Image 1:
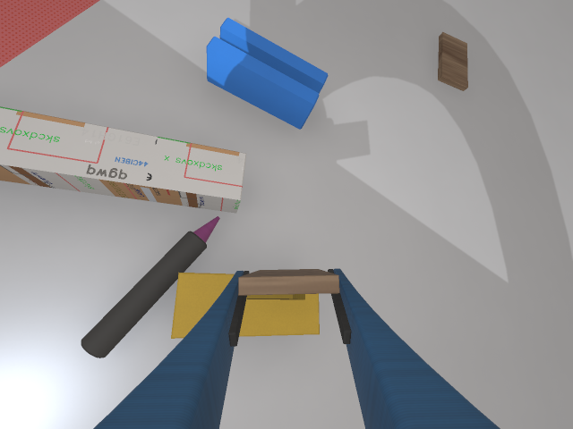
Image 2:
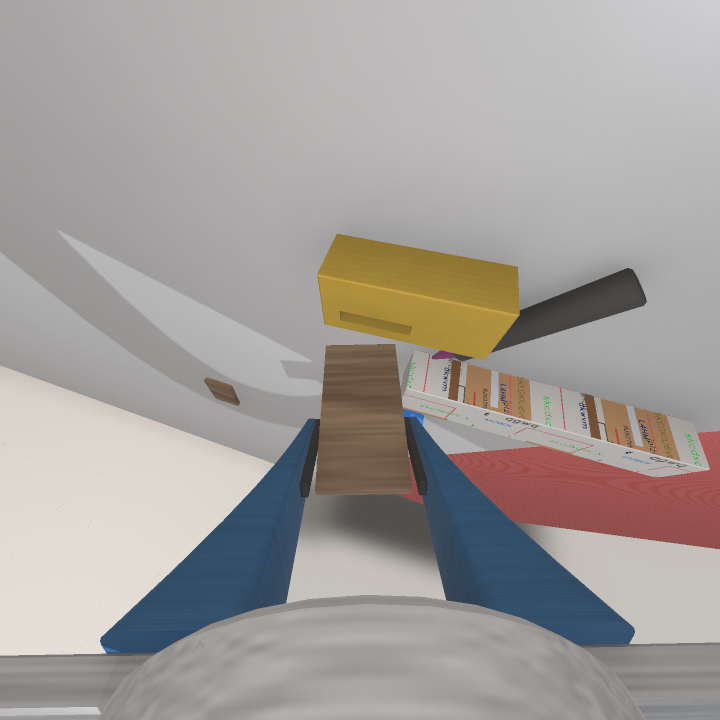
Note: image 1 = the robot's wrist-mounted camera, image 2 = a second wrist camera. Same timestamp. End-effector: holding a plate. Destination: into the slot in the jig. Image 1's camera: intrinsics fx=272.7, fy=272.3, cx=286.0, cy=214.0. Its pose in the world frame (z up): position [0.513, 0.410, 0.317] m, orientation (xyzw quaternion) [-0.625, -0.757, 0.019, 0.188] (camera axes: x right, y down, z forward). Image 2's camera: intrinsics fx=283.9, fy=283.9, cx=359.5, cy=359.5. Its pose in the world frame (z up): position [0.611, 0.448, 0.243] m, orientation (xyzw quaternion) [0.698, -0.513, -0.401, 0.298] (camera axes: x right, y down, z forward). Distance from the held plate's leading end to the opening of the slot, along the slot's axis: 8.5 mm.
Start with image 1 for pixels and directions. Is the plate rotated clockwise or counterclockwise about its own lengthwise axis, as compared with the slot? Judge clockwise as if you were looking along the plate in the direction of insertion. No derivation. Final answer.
counterclockwise
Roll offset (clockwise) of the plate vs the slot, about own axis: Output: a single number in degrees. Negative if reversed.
-3
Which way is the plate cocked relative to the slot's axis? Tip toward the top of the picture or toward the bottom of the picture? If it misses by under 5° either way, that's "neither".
up
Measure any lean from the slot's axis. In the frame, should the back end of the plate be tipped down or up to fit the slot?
up
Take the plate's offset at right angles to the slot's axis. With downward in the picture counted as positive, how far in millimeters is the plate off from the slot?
-10 mm
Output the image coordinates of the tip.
(288, 274)
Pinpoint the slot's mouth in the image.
(277, 293)
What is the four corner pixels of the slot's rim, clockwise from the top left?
(247, 286), (305, 287), (305, 299), (247, 299)
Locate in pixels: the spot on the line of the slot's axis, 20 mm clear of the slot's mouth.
(286, 293)
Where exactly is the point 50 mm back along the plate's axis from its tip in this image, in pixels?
(288, 282)
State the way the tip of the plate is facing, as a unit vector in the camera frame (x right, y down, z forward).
[0.01, 0.16, 0.99]
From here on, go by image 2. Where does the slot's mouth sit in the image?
(374, 323)
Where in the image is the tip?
(360, 348)
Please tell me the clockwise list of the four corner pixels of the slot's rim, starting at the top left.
(339, 310), (412, 326), (409, 335), (340, 320)
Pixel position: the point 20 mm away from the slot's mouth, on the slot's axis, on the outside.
(364, 359)
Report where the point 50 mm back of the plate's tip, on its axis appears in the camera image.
(362, 453)
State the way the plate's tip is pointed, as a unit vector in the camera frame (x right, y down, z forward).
[-0.02, -0.79, 0.61]
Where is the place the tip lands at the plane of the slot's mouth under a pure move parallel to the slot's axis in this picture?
(365, 334)
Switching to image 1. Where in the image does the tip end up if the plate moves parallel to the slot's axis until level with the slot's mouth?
(284, 275)
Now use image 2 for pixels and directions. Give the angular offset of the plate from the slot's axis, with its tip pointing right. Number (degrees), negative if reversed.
-14
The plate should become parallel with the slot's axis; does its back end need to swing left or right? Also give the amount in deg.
left, 14°
